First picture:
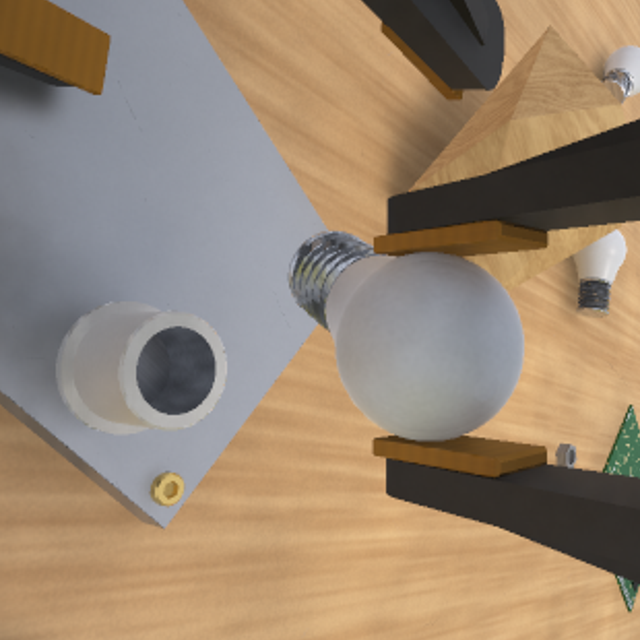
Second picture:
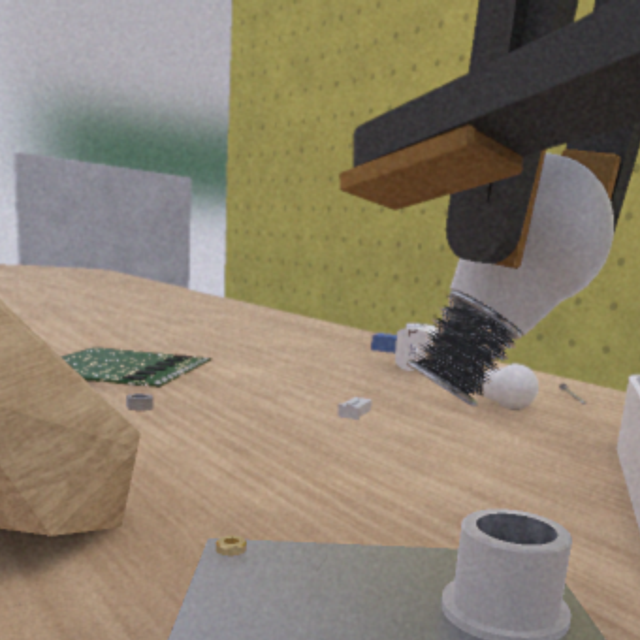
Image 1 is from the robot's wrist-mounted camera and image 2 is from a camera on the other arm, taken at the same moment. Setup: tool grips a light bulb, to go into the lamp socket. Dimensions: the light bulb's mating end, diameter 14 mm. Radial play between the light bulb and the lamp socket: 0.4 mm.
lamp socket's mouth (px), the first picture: (178, 370)
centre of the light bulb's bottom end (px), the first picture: (328, 271)
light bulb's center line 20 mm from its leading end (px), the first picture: (393, 319)
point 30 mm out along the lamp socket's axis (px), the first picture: (302, 378)
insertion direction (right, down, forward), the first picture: [-0.81, 0.00, 0.59]
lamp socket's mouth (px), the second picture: (516, 528)
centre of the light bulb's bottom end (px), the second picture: (440, 386)
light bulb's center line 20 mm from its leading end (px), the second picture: (507, 280)
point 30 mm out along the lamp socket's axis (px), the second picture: (540, 364)
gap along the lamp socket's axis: 25.8 mm
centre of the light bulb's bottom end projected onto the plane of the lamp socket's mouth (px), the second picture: (424, 534)
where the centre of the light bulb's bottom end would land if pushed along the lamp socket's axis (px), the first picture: (225, 279)
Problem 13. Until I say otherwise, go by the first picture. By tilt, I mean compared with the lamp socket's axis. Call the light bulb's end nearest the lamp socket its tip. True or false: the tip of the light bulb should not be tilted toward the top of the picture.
True
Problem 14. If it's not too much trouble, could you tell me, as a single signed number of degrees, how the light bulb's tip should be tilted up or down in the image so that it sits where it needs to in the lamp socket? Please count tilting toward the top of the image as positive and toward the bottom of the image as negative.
-22°
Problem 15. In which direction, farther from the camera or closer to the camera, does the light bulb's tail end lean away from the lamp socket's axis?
closer
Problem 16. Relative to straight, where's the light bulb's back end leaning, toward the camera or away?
It's leaning toward the camera.
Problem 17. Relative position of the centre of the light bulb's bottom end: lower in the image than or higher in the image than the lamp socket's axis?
higher
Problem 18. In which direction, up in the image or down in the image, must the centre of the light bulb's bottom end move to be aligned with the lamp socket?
down
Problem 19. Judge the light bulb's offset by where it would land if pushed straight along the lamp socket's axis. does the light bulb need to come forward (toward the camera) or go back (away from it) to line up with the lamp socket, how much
forward, 9.5 mm
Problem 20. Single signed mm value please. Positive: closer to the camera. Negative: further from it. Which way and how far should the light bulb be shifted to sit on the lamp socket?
9.5
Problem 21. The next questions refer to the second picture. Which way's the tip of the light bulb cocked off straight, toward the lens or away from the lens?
Toward
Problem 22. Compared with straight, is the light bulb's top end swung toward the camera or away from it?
The top end is swung away from the camera.
